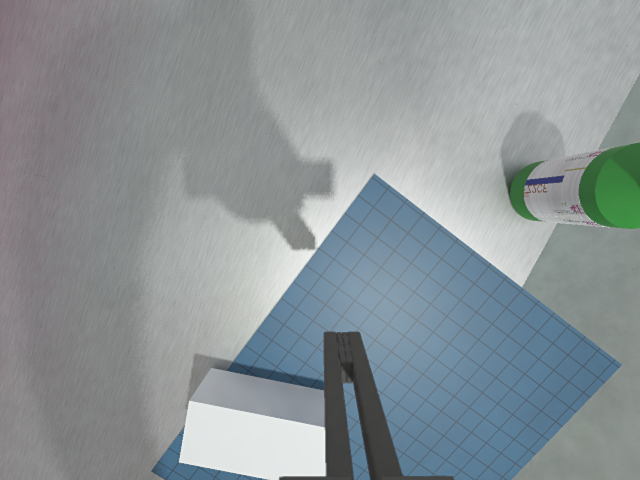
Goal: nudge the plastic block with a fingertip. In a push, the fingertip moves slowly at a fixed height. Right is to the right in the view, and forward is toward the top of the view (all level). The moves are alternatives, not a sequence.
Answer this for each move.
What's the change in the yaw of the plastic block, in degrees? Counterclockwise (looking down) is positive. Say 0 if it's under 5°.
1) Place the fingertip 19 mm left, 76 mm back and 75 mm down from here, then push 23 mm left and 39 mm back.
-20
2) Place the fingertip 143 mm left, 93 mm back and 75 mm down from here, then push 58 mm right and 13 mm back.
0
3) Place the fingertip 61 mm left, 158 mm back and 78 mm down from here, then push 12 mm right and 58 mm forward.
23
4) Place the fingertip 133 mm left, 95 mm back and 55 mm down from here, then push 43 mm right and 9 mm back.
0
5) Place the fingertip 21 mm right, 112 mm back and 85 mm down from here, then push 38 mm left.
0
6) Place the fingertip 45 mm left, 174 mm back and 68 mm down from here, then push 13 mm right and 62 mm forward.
30
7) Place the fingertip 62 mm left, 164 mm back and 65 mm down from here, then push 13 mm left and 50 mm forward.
-17
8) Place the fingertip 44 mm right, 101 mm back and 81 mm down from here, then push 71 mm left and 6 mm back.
0
